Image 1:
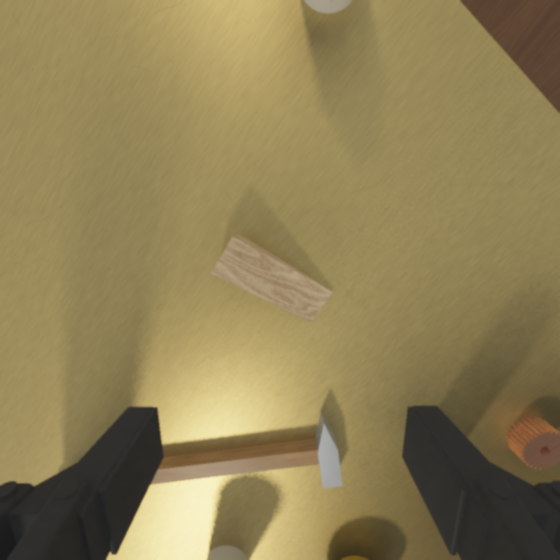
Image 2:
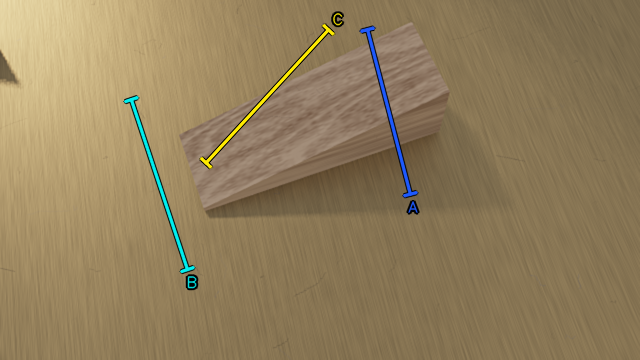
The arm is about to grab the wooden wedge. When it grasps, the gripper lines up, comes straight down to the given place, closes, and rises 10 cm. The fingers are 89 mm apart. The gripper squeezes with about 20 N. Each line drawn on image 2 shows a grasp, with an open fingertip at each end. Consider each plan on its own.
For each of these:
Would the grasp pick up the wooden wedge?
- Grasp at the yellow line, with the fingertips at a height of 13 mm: No
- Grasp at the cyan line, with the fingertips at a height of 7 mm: No
